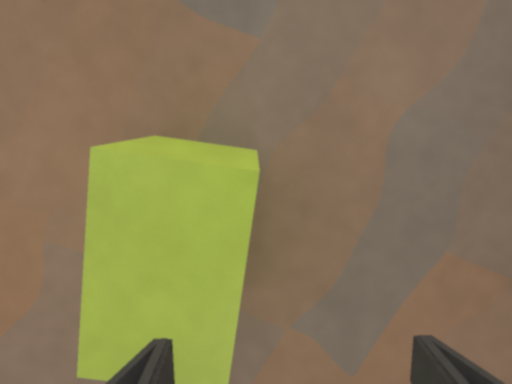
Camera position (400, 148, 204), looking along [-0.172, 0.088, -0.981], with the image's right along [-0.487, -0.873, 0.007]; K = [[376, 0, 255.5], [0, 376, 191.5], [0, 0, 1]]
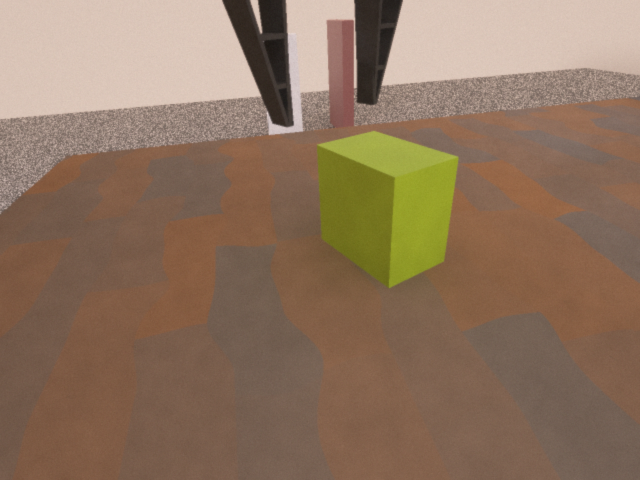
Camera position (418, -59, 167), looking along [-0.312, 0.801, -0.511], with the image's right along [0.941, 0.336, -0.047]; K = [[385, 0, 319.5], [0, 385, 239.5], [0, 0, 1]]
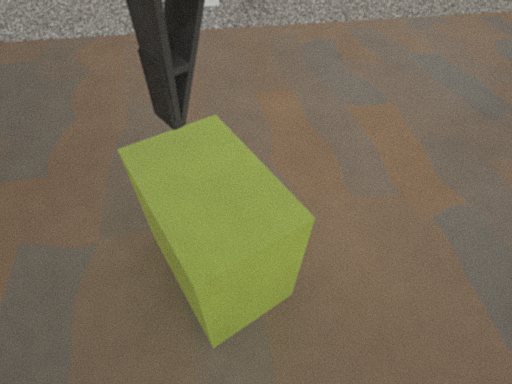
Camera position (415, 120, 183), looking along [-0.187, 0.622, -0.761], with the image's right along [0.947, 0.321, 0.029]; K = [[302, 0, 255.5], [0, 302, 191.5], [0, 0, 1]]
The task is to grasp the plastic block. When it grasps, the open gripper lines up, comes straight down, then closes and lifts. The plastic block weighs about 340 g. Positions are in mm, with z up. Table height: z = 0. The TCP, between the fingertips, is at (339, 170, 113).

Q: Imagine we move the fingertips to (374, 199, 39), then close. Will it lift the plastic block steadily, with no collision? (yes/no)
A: yes

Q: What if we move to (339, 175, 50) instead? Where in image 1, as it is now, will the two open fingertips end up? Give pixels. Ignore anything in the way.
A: (193, 274) and (339, 272)

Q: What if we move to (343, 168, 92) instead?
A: (187, 307) and (385, 305)
